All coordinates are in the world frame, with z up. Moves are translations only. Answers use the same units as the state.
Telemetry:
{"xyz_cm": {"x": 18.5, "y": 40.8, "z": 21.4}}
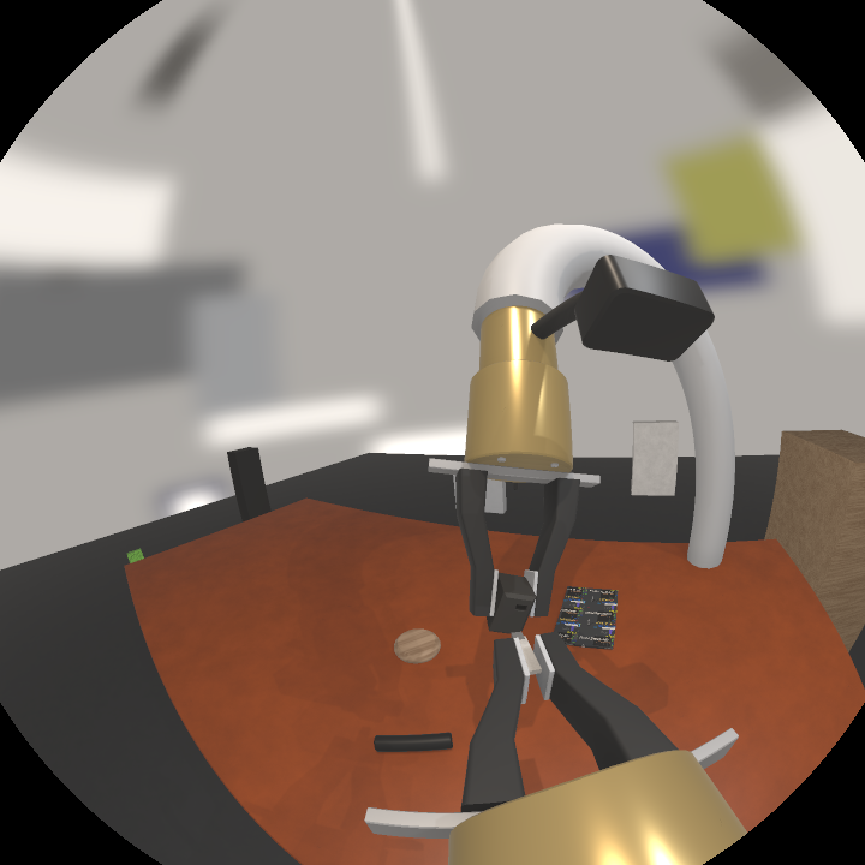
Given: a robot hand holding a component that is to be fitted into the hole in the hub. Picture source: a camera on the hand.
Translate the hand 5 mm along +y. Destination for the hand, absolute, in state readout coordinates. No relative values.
{"x": 18.5, "y": 41.3, "z": 21.4}
